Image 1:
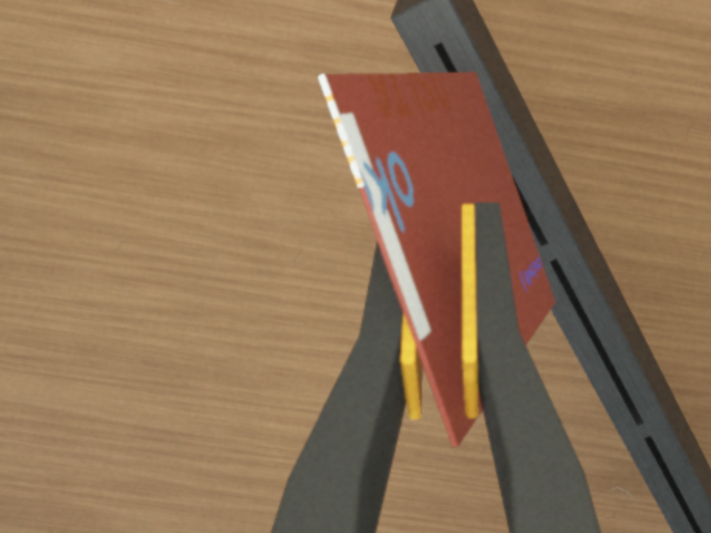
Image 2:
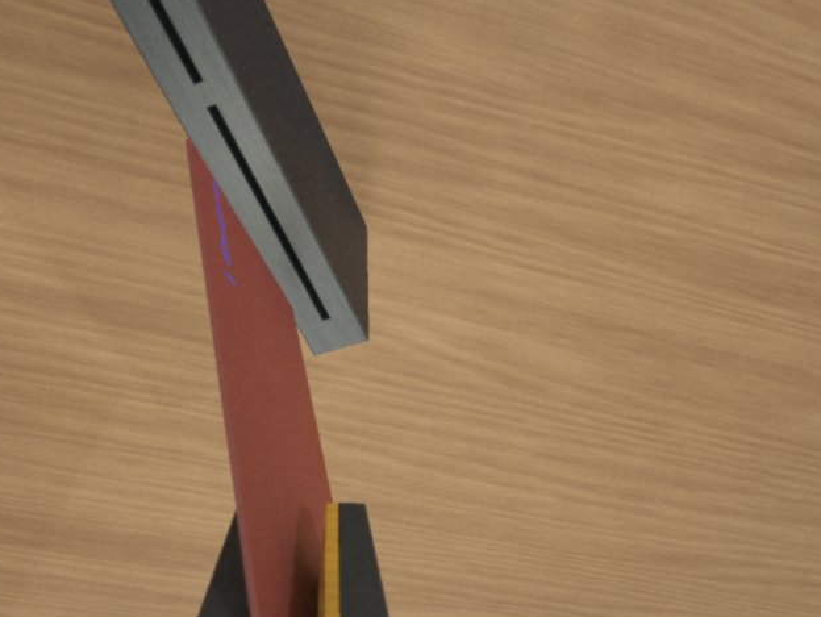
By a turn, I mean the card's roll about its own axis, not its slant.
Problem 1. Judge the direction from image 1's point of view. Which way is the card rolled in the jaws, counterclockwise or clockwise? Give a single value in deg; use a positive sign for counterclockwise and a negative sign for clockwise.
19
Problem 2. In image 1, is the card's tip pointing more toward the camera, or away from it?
away
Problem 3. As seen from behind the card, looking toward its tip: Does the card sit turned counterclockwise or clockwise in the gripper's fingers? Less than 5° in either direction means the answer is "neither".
counterclockwise
